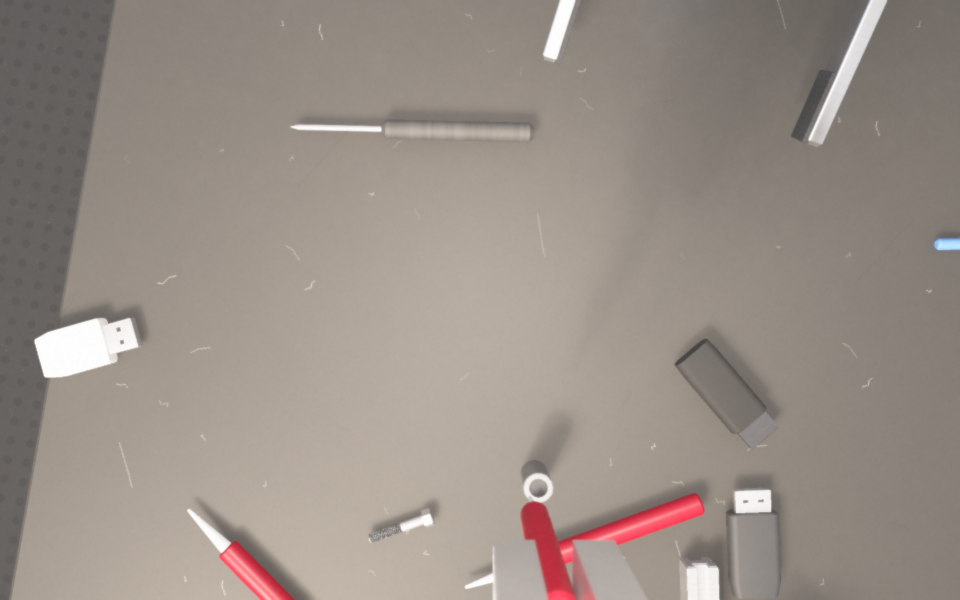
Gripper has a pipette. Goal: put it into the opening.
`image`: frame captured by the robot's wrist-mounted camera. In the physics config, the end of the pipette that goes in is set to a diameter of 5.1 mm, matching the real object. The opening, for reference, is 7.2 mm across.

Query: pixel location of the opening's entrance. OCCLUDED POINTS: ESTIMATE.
[538, 488]
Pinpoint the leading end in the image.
[529, 497]
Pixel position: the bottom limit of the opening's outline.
[538, 497]
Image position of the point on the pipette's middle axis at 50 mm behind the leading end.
[541, 541]
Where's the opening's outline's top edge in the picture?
[538, 478]
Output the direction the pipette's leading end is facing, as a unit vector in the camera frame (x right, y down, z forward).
[0.00, 0.00, 1.00]
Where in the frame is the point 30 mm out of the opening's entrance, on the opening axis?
[544, 509]
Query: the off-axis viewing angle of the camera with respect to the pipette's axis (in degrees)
14.6 degrees
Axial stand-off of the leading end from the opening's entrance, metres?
Can't tell exactly when looking along the axis: probably 0.0110 to 0.0420 m. A side view would help.
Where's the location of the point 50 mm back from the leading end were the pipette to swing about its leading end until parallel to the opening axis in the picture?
[540, 540]
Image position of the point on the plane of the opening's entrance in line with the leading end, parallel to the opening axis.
[526, 482]
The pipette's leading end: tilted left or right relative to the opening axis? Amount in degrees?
Left, 0.3 degrees
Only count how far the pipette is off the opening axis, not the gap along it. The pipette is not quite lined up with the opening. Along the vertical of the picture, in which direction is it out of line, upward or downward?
Upward
